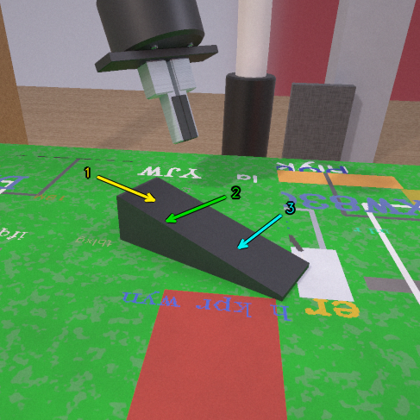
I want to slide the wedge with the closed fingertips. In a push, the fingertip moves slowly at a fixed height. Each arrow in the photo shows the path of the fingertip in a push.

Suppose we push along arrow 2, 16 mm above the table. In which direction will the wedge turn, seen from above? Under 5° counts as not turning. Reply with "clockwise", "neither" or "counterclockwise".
counterclockwise
